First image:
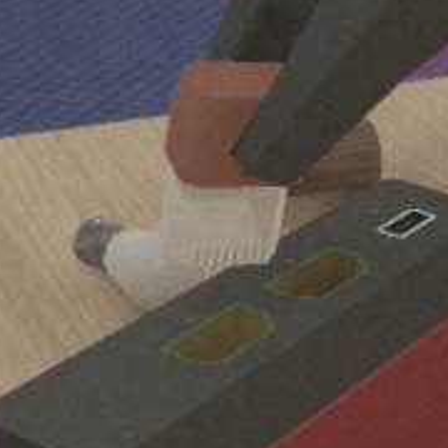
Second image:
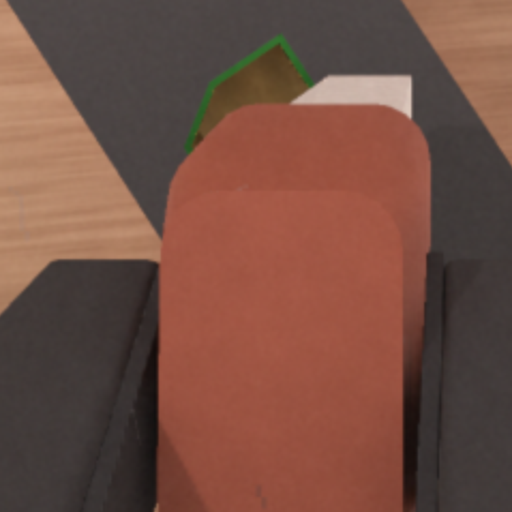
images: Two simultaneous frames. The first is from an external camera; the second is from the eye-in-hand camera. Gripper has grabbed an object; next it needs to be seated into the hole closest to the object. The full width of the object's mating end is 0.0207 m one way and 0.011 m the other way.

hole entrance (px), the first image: [224, 335]
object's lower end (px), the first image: [220, 249]
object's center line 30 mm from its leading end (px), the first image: [243, 106]
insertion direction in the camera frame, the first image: [-0.06, 0.88, 0.48]
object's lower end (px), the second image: [342, 208]
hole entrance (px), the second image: [290, 177]
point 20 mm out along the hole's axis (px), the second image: [298, 207]
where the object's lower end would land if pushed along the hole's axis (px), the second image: [330, 183]
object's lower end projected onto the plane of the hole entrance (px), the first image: [222, 326]
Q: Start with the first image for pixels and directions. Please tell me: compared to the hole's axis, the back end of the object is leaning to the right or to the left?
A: right
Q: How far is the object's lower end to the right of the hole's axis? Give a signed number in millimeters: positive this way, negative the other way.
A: -0.4
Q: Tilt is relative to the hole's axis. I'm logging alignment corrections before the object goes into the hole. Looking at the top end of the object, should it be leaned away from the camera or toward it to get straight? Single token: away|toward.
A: away
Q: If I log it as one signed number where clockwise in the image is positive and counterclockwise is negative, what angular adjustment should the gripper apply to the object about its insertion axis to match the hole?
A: -34°
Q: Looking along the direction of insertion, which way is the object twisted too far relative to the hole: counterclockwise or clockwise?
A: clockwise
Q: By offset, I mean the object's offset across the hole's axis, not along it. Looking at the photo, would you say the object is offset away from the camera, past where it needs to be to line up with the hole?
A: Yes
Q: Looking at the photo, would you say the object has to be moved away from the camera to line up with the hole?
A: No
